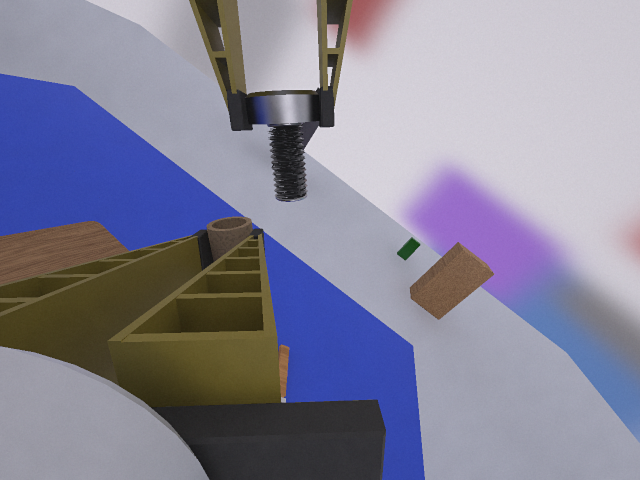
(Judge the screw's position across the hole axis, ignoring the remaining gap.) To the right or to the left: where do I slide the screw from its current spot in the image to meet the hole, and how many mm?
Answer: To the left, 31.2 mm
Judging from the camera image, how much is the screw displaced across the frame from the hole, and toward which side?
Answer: 31.2 mm toward the right
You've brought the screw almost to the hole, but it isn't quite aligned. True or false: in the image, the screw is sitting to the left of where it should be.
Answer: False
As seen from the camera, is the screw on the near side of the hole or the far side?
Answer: near
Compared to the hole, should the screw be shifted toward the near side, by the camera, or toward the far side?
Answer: Toward the far side, 7.8 mm.
